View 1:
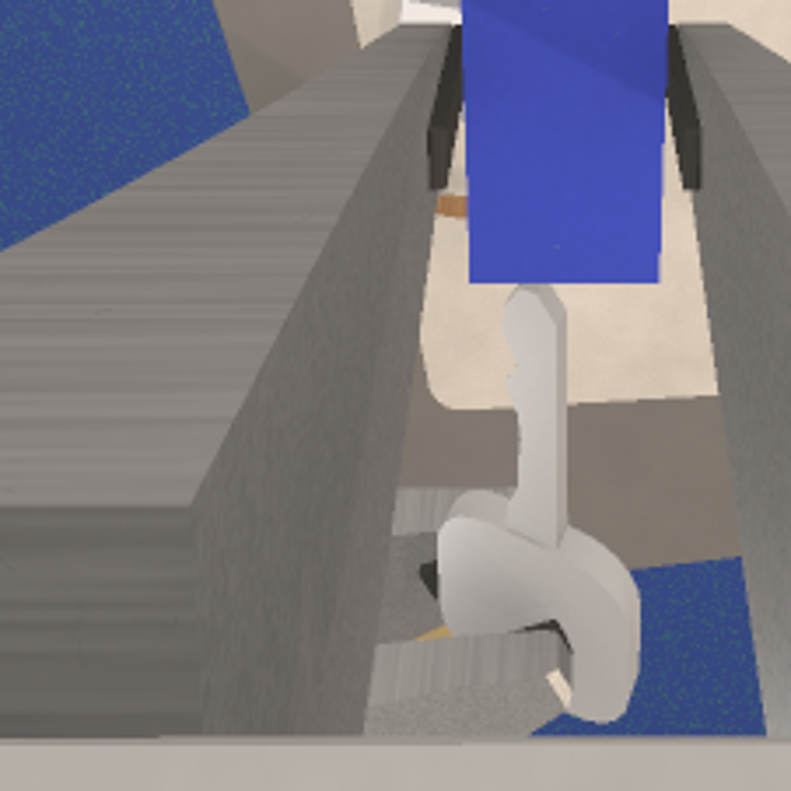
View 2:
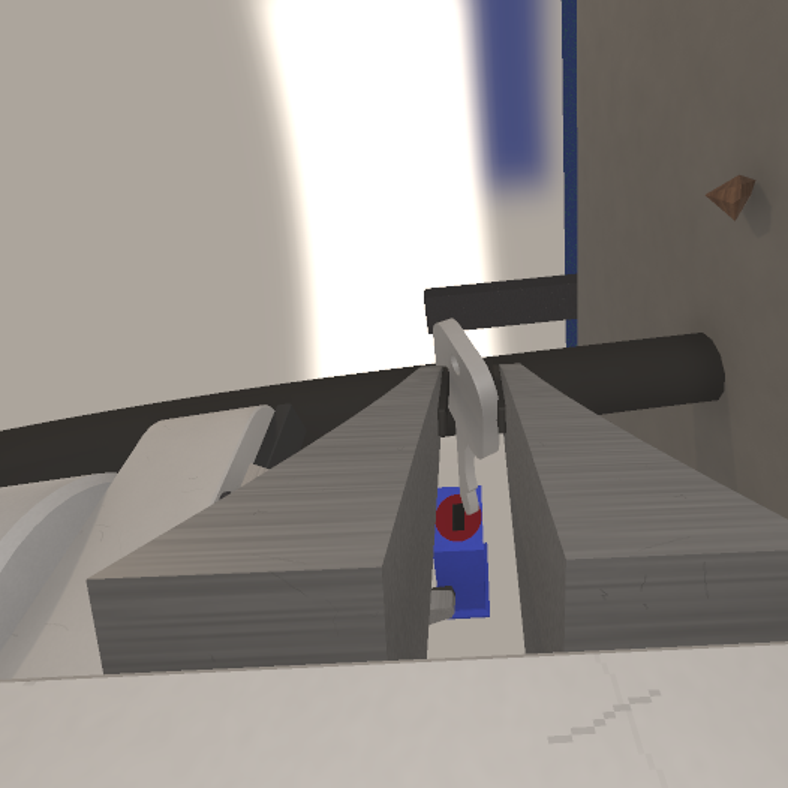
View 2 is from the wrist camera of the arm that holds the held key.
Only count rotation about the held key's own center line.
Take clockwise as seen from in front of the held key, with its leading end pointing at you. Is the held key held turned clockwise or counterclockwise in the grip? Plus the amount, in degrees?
24.7° clockwise

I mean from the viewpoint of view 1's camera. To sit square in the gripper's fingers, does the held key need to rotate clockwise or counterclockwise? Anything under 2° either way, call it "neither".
counterclockwise
